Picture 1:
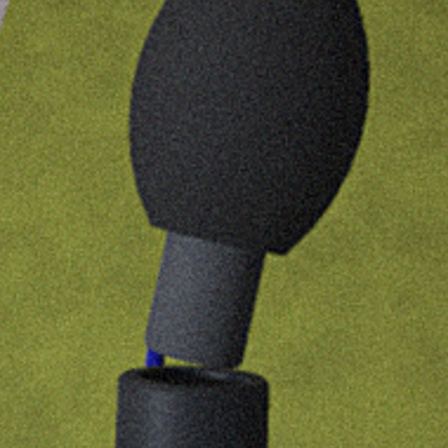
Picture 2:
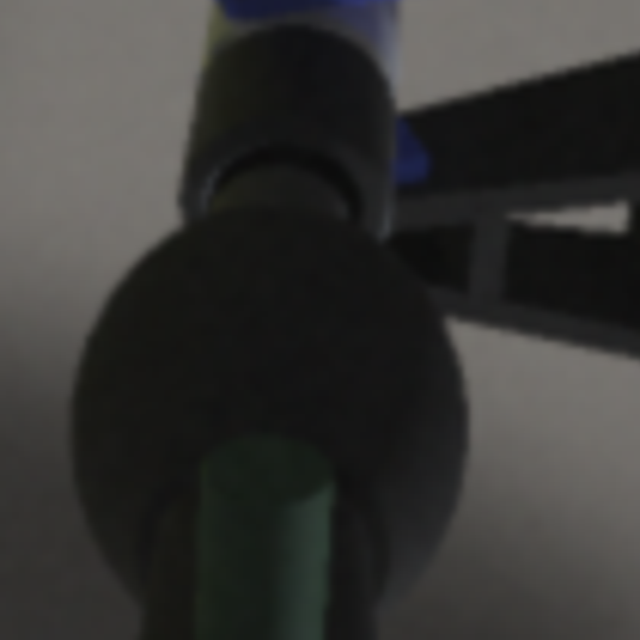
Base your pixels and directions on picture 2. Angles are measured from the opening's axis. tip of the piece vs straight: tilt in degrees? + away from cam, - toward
+11°

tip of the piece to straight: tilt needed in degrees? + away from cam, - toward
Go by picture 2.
-11°

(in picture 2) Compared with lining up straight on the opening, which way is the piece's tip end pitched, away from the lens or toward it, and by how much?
Away from the lens, 11°

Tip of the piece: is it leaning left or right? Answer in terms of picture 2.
Left.

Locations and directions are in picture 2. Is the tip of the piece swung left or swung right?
It's swung left.

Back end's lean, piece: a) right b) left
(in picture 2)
a
